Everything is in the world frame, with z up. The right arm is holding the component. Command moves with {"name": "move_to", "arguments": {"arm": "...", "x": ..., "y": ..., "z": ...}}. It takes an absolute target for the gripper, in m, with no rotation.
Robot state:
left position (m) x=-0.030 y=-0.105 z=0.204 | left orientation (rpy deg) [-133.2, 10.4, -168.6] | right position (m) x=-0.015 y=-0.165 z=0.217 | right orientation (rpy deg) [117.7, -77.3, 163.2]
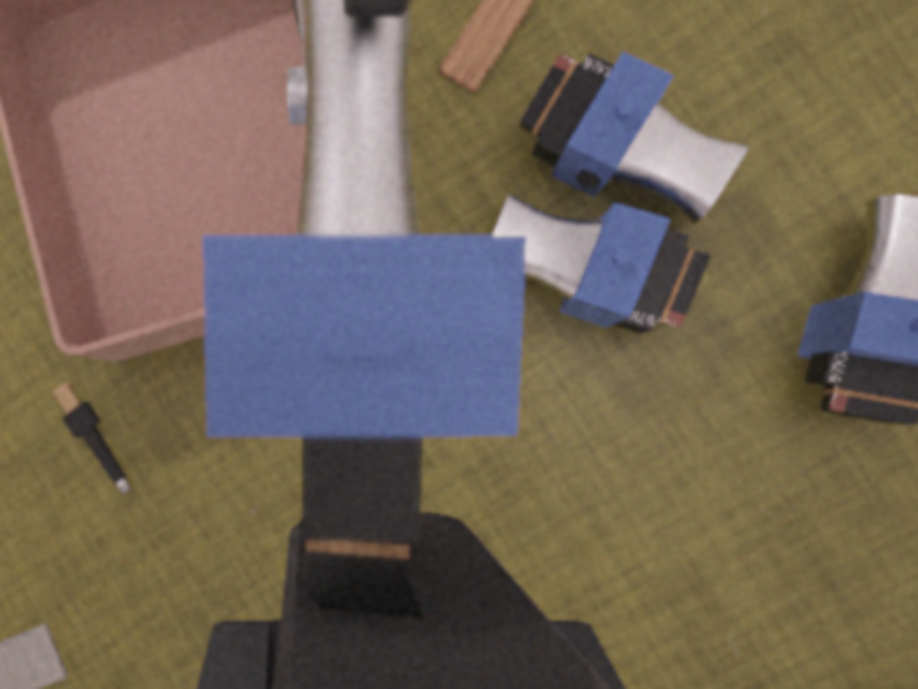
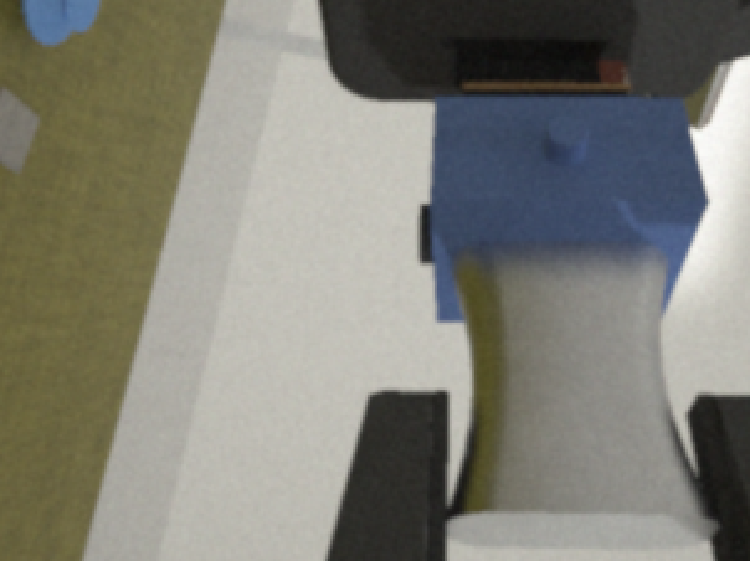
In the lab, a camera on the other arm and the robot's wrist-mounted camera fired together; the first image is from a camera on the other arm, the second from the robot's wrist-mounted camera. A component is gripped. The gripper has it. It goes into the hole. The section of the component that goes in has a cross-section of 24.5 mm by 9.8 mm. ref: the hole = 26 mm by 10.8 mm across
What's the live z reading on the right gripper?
0.217 m
